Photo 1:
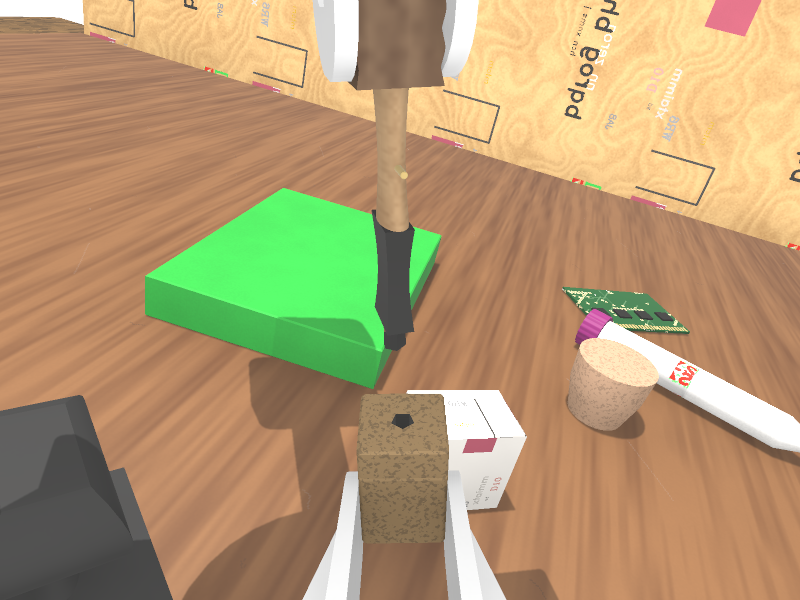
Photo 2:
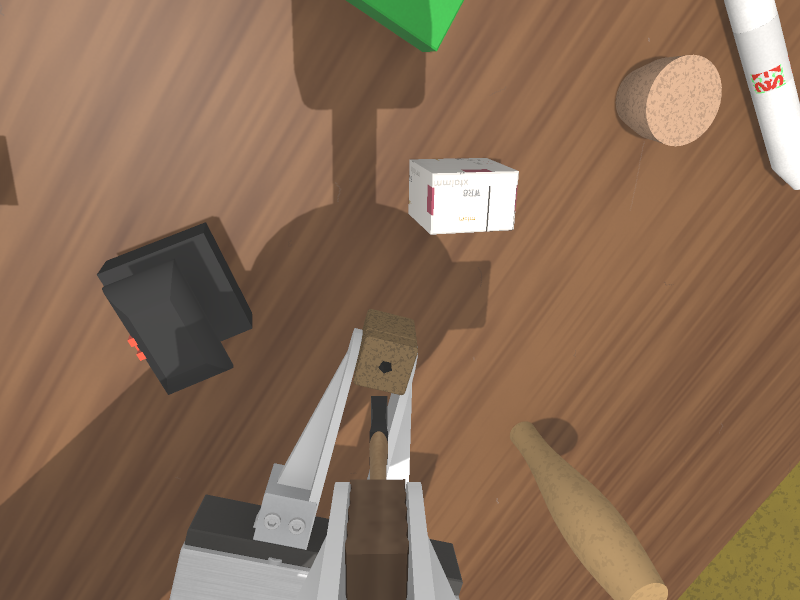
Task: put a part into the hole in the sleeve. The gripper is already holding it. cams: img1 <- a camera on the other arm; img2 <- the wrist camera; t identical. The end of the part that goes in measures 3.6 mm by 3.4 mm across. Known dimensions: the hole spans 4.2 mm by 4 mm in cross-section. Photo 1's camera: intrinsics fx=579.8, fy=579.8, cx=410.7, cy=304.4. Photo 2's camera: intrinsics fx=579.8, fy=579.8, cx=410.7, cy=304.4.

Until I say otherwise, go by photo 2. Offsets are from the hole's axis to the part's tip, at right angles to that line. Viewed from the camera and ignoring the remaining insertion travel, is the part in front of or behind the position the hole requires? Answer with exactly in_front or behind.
behind
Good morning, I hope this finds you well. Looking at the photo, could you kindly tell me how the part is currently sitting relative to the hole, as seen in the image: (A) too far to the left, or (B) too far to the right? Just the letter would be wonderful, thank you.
A
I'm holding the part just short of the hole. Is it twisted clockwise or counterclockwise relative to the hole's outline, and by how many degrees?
Counterclockwise, 15 degrees.
